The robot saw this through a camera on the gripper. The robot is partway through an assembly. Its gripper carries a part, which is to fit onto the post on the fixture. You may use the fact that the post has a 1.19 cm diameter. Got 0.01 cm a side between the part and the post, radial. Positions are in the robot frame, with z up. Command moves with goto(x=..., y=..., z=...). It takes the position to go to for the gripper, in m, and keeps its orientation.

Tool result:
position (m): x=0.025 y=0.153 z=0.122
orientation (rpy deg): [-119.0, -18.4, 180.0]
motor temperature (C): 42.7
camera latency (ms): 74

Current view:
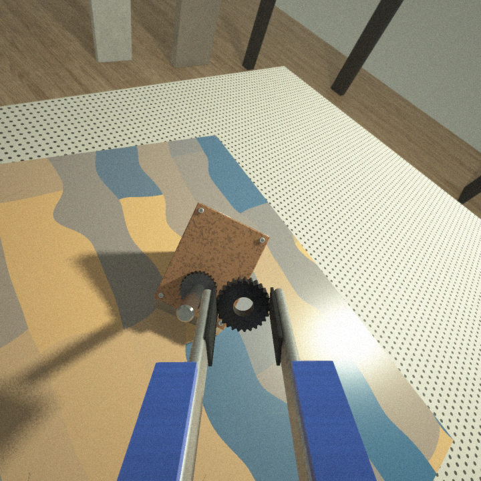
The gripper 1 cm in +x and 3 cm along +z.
goto(x=0.035, y=0.153, z=0.152)
